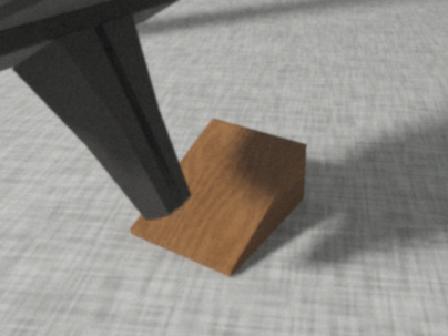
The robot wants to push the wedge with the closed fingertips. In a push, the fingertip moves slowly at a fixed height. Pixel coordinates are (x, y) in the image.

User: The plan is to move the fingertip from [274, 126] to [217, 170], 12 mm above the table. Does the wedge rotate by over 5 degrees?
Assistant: Yes.
